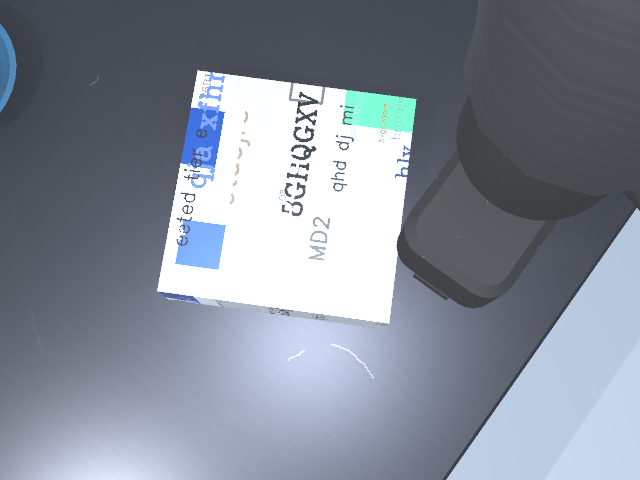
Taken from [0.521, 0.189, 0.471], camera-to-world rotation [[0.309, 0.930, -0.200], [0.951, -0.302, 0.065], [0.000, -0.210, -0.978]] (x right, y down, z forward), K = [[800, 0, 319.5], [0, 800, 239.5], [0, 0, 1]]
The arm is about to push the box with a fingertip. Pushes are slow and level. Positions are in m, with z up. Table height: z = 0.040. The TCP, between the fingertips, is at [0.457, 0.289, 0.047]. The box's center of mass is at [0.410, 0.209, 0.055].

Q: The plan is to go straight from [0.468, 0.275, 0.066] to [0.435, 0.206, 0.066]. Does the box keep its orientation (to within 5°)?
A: No.
